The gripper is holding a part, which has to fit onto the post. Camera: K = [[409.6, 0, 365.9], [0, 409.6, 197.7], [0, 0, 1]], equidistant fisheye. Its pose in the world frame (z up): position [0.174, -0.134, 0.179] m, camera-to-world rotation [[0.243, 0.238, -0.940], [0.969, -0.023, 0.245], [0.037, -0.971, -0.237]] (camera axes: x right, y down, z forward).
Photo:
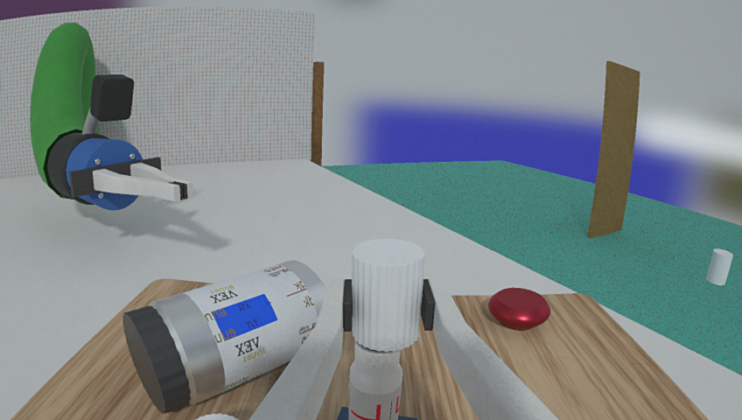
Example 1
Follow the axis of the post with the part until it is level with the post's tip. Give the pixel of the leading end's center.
(384, 346)

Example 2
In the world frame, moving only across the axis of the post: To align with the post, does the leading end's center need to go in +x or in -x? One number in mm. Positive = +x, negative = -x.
-3.6

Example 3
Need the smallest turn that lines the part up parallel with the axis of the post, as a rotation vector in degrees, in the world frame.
[-2, -1, 0]

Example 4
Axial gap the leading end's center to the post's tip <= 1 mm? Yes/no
no

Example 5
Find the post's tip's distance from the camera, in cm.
14.0 cm

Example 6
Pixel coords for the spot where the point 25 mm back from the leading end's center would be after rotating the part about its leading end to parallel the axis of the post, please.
(390, 261)

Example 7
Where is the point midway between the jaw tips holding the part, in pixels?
(386, 292)

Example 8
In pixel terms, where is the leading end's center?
(385, 331)

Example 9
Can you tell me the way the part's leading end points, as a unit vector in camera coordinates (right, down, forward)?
[-0.01, 0.96, 0.26]

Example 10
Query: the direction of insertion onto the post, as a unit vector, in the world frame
[0.00, 0.00, -1.00]

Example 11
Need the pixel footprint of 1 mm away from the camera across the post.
1.6

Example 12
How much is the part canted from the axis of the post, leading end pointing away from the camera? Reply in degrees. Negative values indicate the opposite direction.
2

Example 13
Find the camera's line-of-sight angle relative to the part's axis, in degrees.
56°

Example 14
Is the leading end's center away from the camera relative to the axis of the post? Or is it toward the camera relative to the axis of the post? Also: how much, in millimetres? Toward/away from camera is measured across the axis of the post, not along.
toward, 3.1 mm

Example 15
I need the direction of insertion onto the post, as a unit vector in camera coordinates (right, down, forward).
[-0.04, 0.97, 0.24]

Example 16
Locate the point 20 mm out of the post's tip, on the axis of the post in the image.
(381, 288)

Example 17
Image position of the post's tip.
(378, 341)
